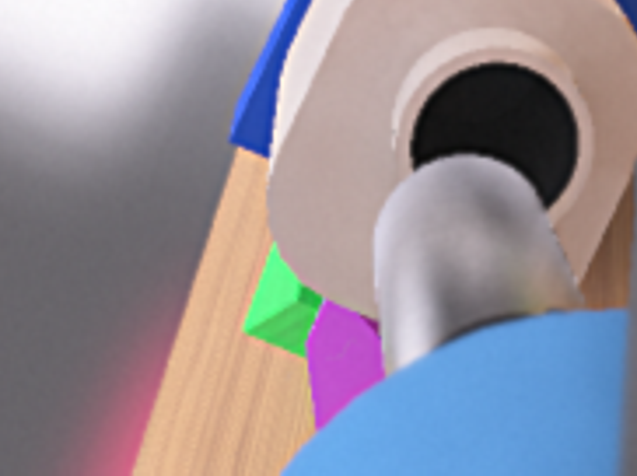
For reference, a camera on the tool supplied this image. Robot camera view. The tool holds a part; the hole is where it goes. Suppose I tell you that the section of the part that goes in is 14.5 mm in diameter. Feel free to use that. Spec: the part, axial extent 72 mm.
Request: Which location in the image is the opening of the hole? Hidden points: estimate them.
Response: (495, 146)
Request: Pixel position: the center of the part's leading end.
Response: (461, 243)
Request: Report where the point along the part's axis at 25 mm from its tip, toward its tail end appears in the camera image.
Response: (508, 422)
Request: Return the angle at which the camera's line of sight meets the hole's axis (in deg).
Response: 24 deg
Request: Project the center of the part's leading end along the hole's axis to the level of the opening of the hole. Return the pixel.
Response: (452, 190)
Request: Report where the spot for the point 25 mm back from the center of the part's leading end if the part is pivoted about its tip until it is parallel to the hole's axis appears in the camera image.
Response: (497, 445)
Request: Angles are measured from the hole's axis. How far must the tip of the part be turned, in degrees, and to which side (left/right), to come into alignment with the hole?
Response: 2 degrees, right
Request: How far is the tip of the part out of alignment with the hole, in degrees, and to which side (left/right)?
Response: 2 degrees, left
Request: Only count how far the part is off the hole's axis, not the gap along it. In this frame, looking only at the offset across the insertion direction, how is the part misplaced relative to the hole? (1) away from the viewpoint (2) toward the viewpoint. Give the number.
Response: 1
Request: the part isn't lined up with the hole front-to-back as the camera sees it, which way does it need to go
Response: forward, toward the camera
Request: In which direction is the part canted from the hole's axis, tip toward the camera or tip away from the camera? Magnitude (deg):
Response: away, 3 deg
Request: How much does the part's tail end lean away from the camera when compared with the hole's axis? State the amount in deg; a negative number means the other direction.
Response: -3
